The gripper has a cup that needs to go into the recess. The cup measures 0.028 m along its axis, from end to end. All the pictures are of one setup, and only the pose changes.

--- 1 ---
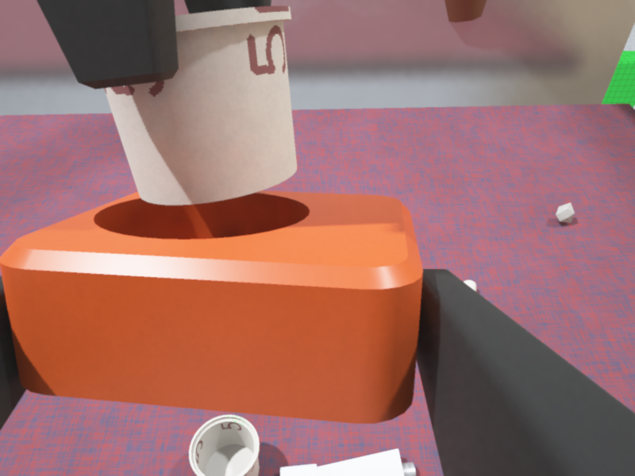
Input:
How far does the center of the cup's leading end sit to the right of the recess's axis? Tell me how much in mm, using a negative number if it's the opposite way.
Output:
+2.8
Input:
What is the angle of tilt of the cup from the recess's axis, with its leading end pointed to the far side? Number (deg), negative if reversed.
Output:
+4.8
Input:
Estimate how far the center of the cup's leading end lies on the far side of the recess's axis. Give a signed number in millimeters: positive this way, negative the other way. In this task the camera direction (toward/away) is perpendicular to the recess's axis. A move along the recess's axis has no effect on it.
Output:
+6.3
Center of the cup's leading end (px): (219, 178)
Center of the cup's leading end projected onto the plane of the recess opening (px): (220, 203)
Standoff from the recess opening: 4.9 mm

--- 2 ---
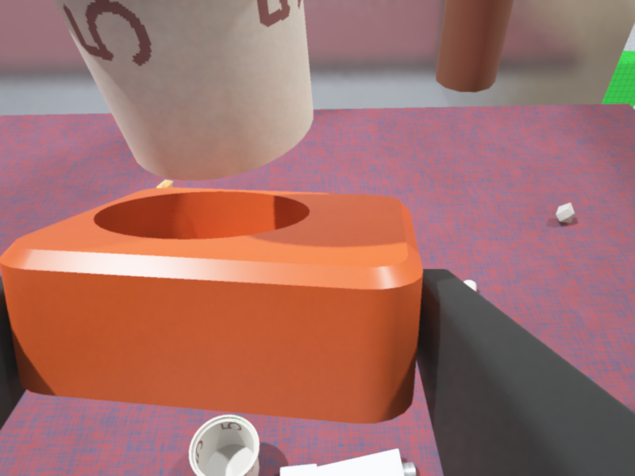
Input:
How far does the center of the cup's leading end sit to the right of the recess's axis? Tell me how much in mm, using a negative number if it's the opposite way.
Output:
+3.5
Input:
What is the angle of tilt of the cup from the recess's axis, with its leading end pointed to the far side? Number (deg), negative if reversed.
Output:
+25.8
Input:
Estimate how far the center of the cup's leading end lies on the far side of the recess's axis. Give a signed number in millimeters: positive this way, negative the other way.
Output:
-5.5
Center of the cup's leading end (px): (223, 124)
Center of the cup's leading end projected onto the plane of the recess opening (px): (226, 216)
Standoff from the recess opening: 15.7 mm

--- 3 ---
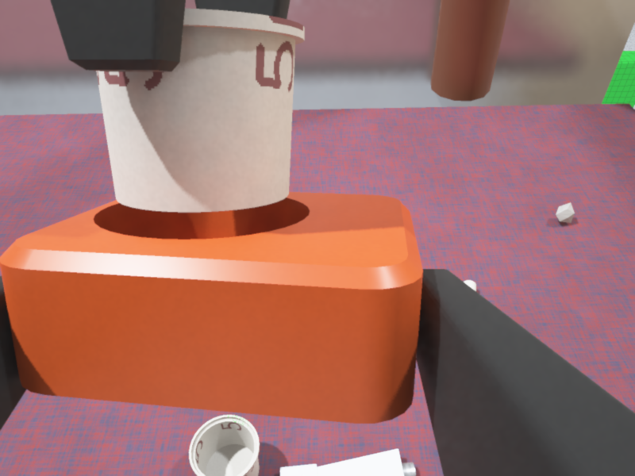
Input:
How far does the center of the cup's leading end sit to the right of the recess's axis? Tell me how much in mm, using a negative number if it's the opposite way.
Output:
0.0
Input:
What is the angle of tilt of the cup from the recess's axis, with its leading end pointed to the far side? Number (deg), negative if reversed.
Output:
0.0
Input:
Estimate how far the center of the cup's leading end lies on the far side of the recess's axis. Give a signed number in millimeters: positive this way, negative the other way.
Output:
0.0
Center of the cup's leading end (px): (205, 193)
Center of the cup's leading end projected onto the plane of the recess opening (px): (206, 210)
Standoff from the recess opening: 3.2 mm

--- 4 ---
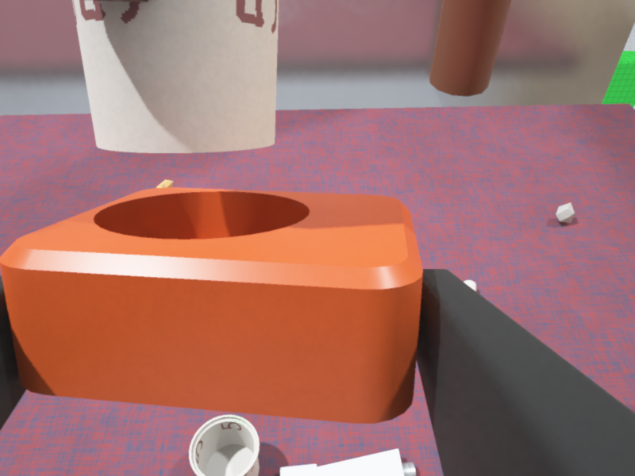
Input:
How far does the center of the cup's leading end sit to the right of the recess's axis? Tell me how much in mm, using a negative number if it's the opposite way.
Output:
-2.3
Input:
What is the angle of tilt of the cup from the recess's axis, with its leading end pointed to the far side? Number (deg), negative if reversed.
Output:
+0.2
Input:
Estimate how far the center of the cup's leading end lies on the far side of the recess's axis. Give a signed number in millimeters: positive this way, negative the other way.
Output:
+1.0
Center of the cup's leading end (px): (189, 143)
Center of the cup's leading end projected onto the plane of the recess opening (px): (193, 209)
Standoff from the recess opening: 12.1 mm
